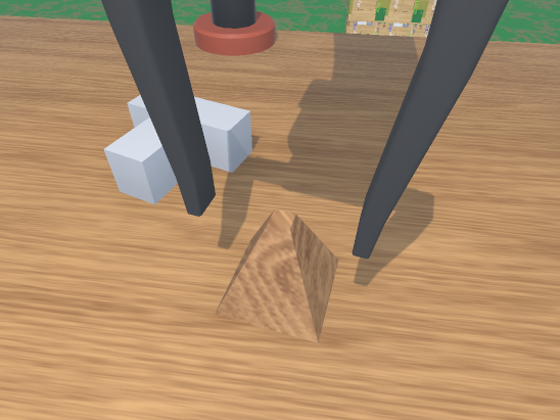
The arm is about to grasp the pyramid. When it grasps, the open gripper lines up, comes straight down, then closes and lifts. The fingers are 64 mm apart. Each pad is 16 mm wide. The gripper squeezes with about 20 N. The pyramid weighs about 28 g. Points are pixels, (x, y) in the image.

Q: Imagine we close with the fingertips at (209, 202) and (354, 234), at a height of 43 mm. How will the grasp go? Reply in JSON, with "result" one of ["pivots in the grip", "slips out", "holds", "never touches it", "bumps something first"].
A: {"result": "holds"}
